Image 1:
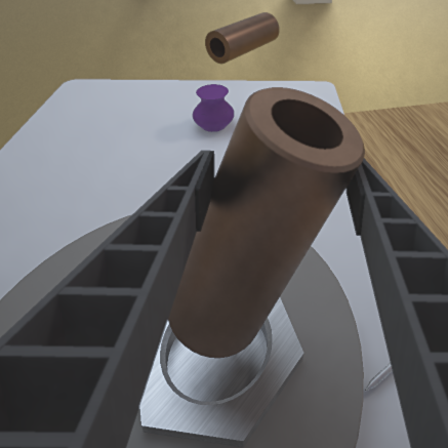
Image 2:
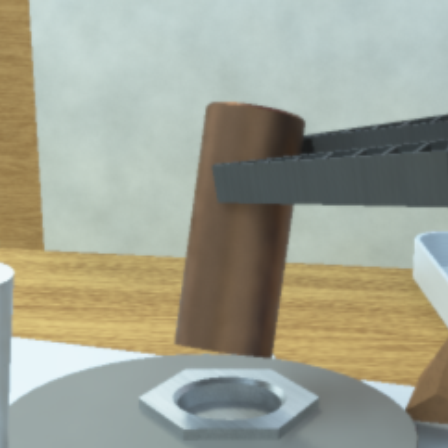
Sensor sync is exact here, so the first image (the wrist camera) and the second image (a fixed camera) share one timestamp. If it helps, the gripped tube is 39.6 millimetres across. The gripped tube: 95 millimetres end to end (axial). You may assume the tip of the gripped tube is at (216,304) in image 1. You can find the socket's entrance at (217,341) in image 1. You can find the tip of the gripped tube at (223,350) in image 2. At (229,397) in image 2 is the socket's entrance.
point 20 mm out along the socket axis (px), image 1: (215,311)
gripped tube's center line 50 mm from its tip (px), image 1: (257,221)
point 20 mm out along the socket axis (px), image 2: (229,351)
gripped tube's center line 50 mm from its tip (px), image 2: (240,226)
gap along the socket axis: 20.0 mm
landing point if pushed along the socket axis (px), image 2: (223,396)
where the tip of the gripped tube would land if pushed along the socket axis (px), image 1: (218,334)
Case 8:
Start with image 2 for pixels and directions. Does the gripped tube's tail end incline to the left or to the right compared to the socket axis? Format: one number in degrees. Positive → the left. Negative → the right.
-8
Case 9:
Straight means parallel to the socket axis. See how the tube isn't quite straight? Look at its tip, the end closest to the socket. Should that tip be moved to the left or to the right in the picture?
Right
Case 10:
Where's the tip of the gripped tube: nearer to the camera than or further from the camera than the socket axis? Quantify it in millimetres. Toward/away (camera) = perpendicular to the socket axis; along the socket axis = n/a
further, 0.9 mm
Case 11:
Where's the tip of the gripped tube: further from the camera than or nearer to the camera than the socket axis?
further
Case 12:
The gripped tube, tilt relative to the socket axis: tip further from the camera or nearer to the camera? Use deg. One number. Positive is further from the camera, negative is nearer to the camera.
-18
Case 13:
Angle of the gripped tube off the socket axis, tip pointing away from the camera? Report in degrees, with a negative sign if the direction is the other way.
-18
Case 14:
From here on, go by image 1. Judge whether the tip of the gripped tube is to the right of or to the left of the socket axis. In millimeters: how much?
right, 0.5 mm
